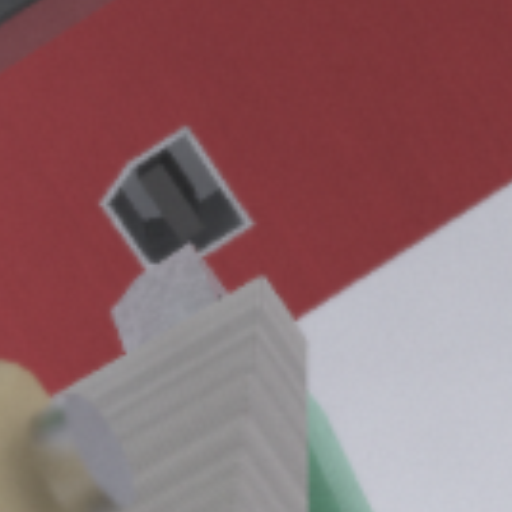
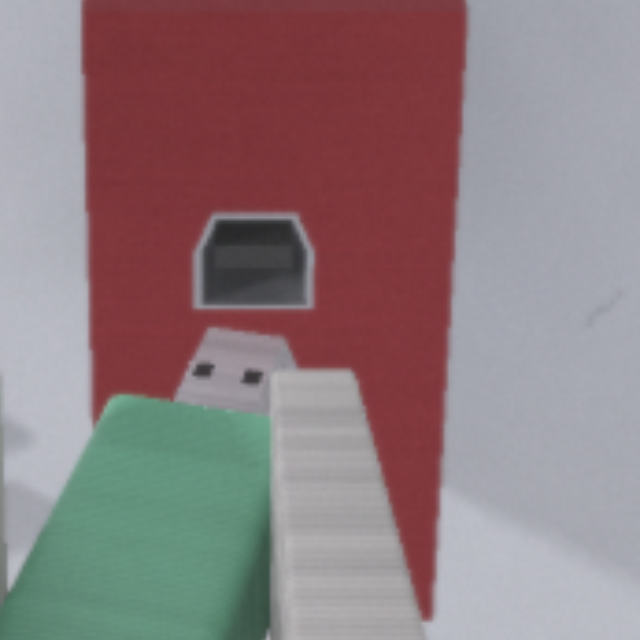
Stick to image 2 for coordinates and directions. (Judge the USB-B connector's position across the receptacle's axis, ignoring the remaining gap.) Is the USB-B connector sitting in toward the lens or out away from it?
in
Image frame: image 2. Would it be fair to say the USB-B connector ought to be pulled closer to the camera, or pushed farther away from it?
pushed
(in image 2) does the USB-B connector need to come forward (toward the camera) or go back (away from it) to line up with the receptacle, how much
back, 2 mm
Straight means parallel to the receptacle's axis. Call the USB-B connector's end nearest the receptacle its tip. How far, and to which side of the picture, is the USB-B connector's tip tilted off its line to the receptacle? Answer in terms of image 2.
14.8° to the right
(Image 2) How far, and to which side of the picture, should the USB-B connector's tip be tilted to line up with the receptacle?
14.8° to the left
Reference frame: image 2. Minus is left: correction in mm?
1 mm
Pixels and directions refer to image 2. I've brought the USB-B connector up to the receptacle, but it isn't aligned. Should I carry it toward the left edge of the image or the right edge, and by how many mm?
The right edge, 1 mm
